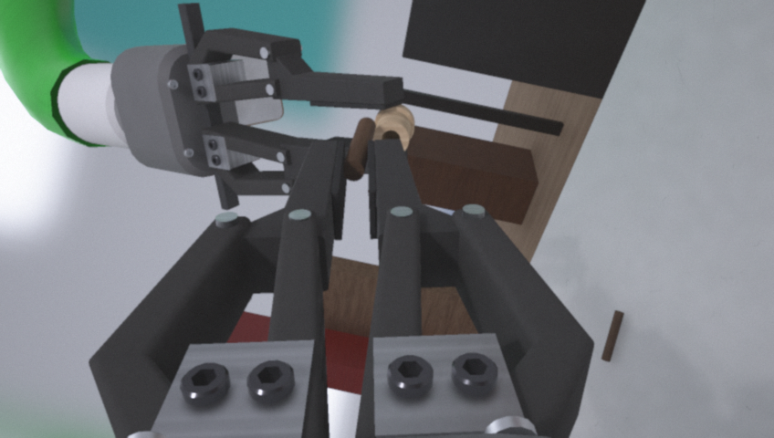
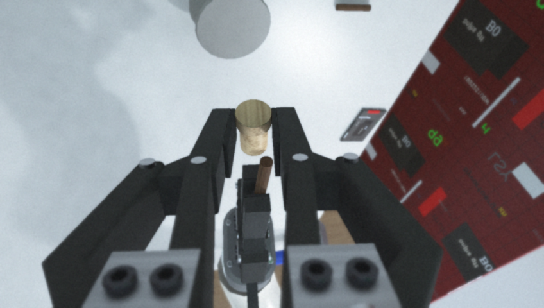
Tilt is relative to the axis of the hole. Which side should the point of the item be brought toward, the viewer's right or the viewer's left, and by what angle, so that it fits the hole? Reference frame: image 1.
The viewer's right, 2°
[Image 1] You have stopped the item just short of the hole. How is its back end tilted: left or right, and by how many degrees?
Right, 2°
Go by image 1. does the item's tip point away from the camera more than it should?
no
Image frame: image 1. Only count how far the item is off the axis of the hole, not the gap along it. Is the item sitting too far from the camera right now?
No
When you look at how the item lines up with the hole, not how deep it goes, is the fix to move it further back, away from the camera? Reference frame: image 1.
Yes
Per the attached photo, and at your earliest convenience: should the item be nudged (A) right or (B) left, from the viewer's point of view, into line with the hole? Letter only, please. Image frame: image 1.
A
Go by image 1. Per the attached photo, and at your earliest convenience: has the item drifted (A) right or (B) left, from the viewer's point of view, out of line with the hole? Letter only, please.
B
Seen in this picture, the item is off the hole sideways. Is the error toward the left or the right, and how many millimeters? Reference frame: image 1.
Toward the left, 10 mm
